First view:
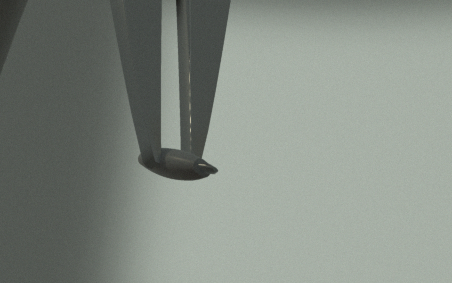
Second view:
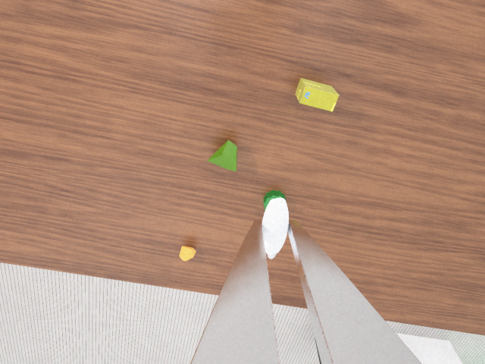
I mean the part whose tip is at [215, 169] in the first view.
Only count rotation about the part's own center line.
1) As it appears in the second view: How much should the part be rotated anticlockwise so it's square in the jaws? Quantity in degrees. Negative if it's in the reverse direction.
-17
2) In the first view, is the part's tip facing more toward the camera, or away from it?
Toward
